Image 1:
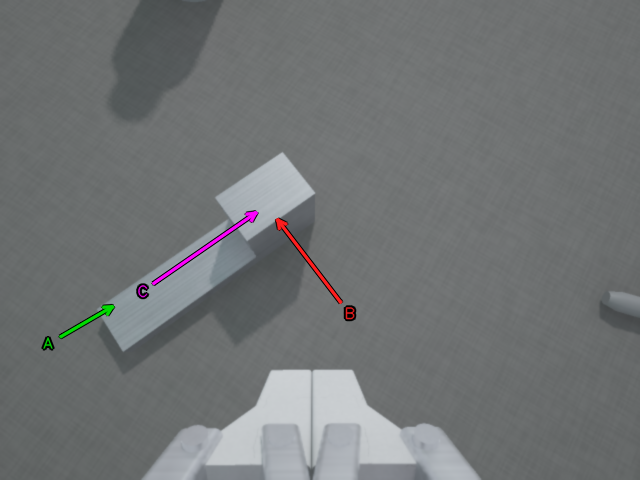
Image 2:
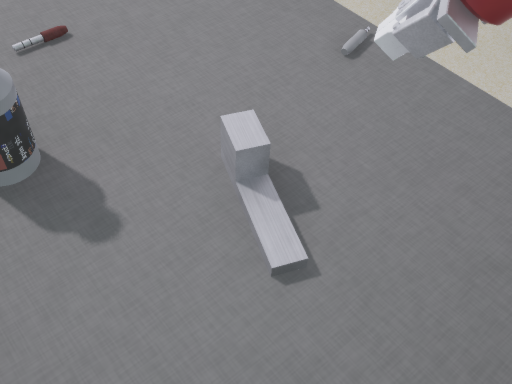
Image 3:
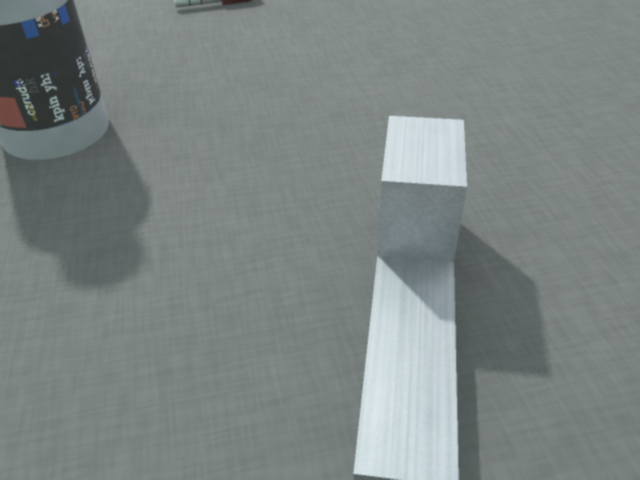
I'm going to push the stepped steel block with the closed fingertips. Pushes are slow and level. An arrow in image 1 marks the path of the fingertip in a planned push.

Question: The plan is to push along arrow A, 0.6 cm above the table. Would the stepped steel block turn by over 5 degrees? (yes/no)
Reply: no

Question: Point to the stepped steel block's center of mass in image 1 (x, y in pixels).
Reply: (238, 236)
